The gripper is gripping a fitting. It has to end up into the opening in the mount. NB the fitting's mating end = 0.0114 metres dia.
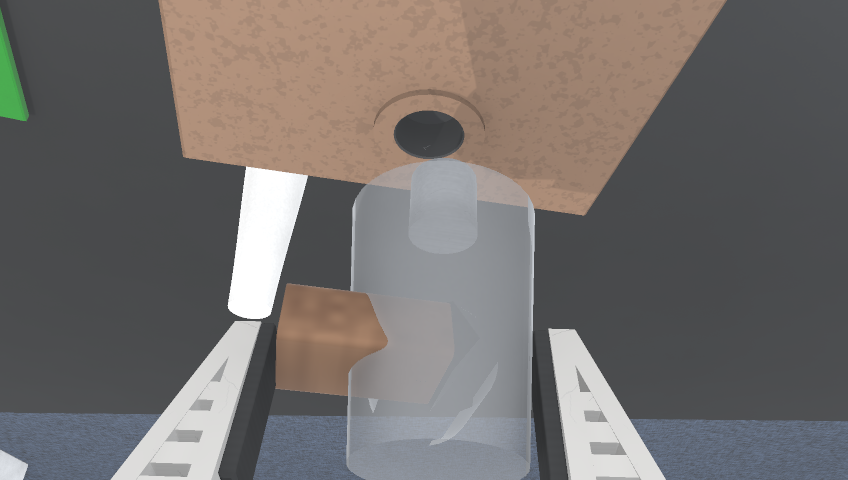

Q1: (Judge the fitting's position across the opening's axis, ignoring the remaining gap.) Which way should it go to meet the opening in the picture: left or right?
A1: Left
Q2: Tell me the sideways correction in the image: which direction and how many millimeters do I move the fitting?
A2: Left, 3 mm
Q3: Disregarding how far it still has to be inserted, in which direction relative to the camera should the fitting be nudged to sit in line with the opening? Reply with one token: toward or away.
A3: away
